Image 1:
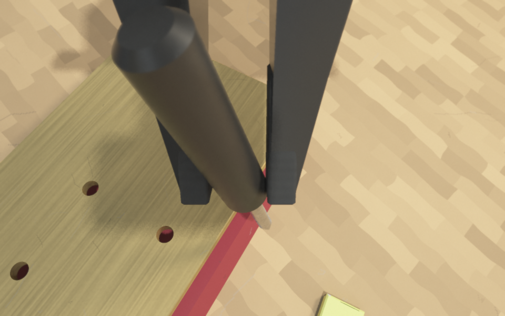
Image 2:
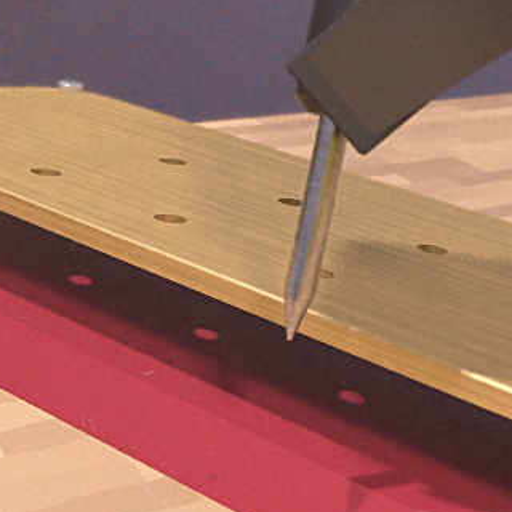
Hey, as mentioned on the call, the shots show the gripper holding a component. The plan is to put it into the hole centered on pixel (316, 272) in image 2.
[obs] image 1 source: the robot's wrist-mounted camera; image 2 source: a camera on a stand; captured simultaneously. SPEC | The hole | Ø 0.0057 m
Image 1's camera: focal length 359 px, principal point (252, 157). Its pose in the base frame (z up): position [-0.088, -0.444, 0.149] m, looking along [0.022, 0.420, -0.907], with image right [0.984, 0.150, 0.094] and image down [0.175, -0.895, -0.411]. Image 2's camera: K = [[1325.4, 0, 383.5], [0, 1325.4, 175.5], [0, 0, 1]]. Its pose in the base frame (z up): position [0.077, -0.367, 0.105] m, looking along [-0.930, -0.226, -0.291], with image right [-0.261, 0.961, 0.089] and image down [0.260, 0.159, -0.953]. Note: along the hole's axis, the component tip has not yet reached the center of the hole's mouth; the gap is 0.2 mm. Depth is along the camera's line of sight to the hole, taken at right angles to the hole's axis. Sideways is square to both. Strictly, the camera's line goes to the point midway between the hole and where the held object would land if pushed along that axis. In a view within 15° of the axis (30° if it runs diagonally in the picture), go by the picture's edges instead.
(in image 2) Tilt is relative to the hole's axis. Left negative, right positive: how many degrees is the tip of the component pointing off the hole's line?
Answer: -3°

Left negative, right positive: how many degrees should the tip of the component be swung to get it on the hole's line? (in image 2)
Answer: 3°

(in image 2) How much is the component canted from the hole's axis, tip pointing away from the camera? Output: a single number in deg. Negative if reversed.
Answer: -13

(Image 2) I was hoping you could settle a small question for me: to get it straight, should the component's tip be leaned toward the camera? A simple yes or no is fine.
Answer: No

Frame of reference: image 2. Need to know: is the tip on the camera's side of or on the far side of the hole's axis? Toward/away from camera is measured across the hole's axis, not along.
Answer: camera's side

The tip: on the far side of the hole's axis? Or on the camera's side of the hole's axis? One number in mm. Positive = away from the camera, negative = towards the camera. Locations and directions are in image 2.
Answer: -34
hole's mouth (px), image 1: (164, 234)
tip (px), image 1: (268, 229)
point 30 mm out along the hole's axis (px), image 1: (138, 201)
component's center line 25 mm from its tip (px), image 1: (251, 200)
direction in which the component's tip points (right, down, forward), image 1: [0.23, 0.48, 0.85]
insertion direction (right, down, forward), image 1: [0.01, 0.47, 0.89]
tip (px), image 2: (289, 339)
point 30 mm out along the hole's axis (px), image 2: (345, 84)
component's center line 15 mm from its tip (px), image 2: (312, 228)
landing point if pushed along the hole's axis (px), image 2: (289, 341)
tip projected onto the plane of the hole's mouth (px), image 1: (268, 229)
